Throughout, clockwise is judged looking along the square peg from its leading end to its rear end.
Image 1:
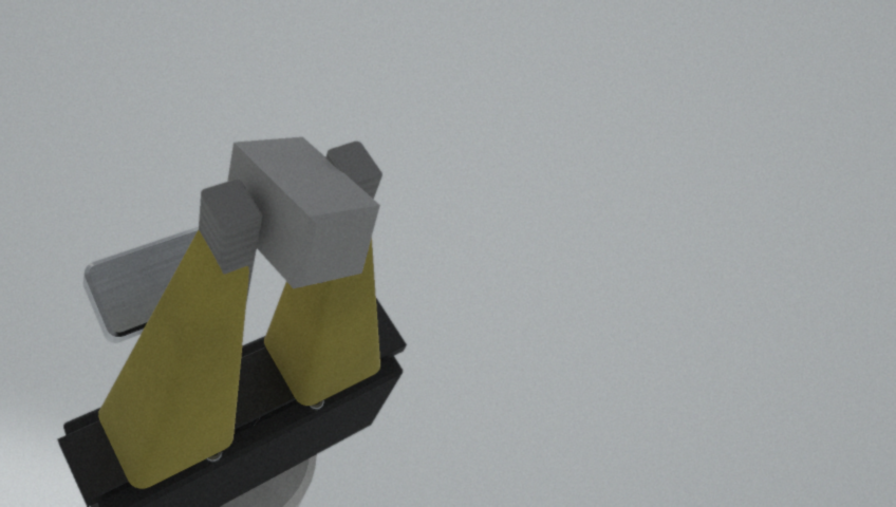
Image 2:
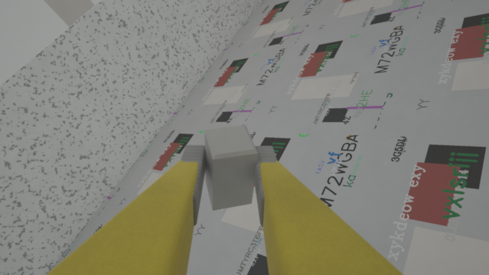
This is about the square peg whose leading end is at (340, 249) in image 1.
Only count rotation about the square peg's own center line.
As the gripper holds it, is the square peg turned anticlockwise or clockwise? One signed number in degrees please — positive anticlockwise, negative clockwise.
-14
